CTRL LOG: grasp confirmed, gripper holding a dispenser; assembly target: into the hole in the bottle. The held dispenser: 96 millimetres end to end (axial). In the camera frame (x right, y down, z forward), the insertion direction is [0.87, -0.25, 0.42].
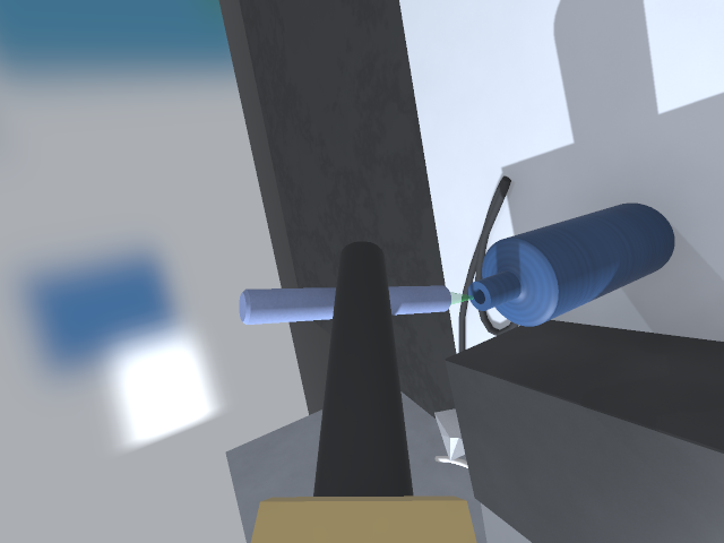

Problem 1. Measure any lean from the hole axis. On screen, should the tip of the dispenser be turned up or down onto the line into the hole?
up

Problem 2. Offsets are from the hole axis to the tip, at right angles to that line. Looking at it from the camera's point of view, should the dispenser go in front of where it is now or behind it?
front

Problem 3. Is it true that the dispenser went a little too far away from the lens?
Yes

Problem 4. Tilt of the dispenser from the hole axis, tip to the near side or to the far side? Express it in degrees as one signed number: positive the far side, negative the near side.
10

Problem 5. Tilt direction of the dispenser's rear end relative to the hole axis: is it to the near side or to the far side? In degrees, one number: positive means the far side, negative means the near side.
-10

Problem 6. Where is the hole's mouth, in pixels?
(479, 296)

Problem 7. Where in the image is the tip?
(472, 297)

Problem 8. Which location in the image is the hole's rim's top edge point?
(475, 288)

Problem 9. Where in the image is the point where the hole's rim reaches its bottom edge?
(482, 304)

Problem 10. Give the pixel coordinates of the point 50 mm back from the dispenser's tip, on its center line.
(375, 301)

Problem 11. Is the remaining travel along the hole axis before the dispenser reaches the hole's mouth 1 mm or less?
yes

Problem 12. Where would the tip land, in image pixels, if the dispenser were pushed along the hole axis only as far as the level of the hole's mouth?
(473, 297)
